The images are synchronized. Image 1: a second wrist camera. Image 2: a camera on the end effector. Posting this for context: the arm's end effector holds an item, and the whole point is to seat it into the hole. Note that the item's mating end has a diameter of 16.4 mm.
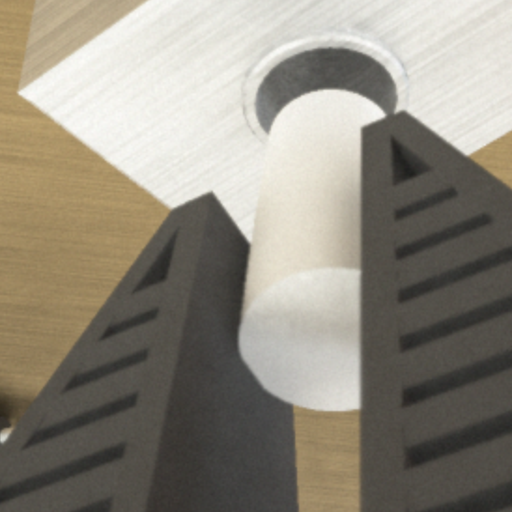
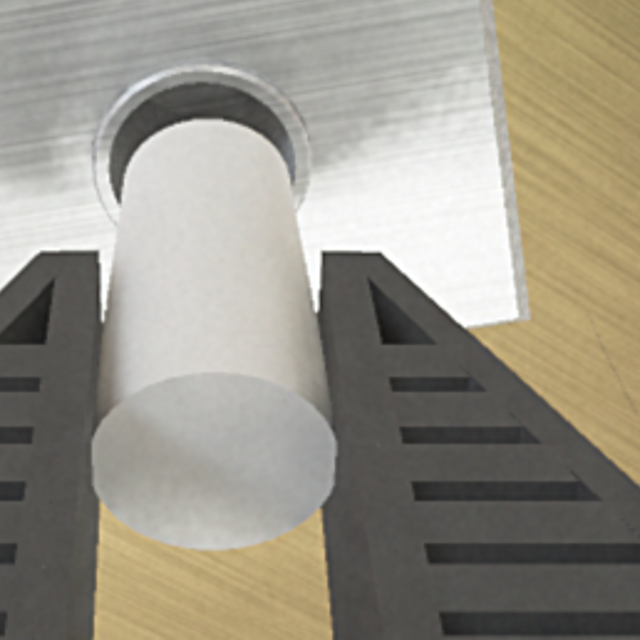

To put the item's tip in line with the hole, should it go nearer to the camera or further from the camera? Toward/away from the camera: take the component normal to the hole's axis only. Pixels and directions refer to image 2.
Further
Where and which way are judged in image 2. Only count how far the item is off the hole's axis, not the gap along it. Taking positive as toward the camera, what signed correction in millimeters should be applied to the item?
-1 mm
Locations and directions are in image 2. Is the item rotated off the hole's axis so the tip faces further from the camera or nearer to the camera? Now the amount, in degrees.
11 degrees nearer
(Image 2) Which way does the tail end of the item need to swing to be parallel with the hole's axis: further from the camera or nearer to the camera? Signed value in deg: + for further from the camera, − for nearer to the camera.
-11
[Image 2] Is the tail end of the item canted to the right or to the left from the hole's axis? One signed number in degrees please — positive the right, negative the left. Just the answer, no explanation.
0
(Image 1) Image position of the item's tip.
[331, 142]
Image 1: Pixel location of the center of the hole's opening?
[326, 102]
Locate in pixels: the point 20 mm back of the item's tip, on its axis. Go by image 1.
[332, 257]
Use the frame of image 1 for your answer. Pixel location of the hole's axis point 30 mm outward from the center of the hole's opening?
[352, 307]
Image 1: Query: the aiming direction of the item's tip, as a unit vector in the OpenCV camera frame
[0.02, -0.45, 0.89]
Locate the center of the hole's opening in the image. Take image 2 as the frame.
[202, 168]
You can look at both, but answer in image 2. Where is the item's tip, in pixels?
[206, 188]
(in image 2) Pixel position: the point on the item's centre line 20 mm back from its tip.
[210, 347]
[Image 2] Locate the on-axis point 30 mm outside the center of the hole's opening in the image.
[207, 349]
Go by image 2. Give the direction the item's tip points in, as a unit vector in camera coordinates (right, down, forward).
[0.00, -0.51, 0.86]
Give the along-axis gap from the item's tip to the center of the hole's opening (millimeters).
6
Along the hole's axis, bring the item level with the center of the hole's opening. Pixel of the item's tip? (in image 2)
[205, 159]
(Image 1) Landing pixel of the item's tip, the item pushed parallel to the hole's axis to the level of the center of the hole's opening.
[327, 108]
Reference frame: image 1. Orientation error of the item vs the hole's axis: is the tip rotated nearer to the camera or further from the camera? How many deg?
10 degrees further
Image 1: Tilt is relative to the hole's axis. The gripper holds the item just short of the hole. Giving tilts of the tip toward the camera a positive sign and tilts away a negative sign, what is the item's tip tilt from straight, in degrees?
-10°
